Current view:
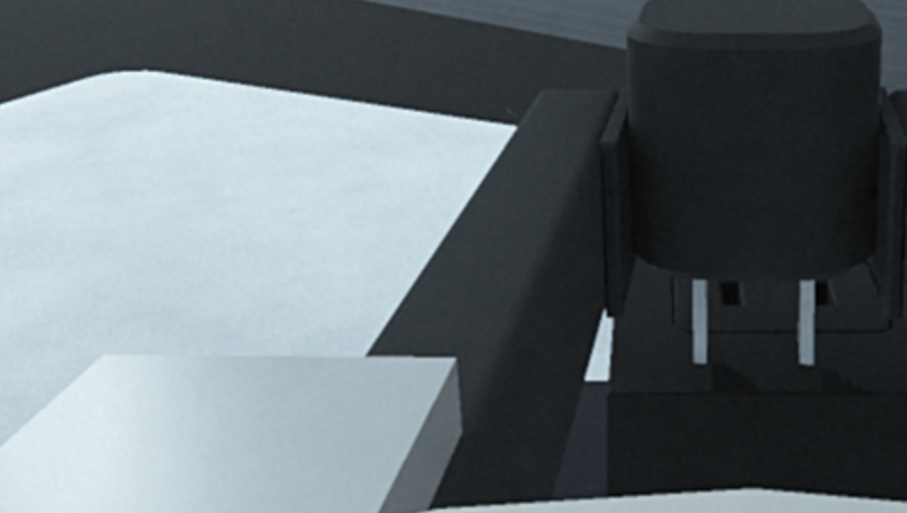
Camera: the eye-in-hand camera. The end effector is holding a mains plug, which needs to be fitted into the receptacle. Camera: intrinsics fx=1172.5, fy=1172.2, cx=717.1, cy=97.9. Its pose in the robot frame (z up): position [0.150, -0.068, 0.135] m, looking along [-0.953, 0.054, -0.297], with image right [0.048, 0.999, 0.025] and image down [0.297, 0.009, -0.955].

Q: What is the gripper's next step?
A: Roll the mains plug 5 degrees anticlockwise, as seen from its back end. Shift the mains plug 2.7 mm to the right and 20.4 mm away from the viewer. Then guide it straight in.
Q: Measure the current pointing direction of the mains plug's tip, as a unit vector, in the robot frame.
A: [0.03, 0.03, -1.00]
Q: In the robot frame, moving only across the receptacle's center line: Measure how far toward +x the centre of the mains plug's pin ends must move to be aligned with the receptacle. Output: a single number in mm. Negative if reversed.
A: -20.0
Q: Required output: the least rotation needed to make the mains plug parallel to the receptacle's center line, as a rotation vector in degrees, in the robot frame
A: [-2, 2, 0]
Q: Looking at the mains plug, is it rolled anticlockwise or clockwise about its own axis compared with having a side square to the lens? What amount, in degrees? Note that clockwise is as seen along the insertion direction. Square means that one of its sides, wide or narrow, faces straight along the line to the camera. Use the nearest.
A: 0 degrees
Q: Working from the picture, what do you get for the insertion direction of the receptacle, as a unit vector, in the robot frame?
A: [0.00, 0.00, -1.00]
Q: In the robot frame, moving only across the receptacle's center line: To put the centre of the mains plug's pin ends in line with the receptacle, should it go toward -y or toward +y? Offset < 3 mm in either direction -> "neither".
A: +y
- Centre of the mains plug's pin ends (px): (753, 353)
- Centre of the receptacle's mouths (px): (777, 292)
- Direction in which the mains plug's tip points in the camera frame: [0.01, 0.96, 0.27]
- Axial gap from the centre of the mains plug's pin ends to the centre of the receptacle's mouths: 1.7 mm
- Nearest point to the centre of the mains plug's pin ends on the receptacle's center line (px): (777, 280)
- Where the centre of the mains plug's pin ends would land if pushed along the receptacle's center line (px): (752, 366)
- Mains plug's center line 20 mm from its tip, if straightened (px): (759, 201)
